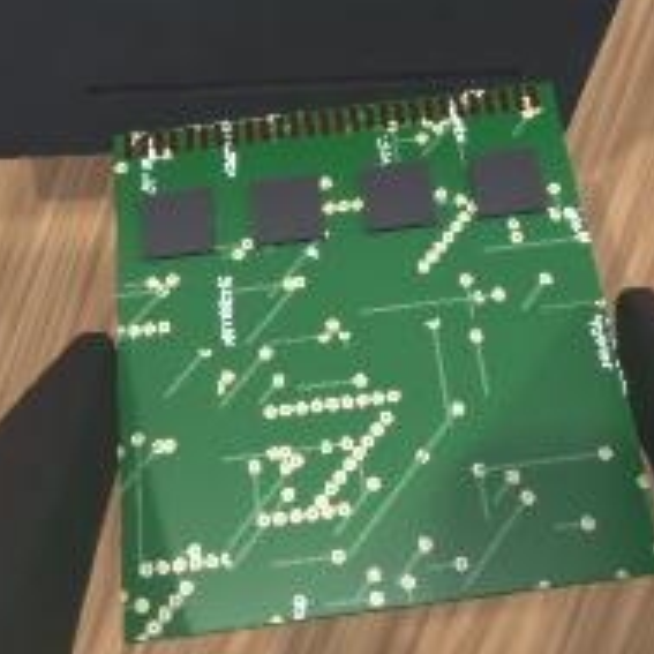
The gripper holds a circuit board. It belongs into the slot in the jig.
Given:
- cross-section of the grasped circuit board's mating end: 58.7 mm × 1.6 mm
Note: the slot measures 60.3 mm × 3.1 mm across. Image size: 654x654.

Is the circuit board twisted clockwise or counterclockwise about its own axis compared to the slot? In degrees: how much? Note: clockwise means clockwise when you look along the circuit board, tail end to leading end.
Counterclockwise, 4 degrees
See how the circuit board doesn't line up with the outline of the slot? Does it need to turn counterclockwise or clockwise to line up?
clockwise
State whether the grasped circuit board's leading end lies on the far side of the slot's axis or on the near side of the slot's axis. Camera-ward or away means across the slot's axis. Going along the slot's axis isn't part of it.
Near side
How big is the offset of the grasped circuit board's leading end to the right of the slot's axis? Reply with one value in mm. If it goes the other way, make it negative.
+2.7
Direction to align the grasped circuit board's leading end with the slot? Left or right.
Left
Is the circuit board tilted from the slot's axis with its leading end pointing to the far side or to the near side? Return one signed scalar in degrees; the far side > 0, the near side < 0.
0
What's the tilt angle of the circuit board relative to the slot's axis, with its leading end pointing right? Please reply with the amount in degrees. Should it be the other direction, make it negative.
-3
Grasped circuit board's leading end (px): (333, 110)
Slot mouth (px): (311, 83)
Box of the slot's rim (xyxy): [89, 68, 528, 98]
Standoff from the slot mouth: 6.0 mm
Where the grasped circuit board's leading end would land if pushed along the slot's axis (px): (330, 72)
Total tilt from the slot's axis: 3 degrees
